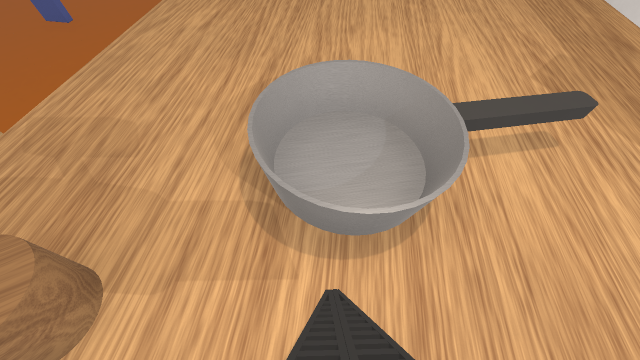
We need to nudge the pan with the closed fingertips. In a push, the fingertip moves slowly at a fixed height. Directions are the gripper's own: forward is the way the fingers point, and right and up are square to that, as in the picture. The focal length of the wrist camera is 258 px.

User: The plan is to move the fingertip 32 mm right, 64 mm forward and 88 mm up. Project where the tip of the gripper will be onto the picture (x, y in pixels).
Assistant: (366, 139)

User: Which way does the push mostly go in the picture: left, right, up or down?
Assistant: up

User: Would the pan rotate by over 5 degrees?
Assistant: No
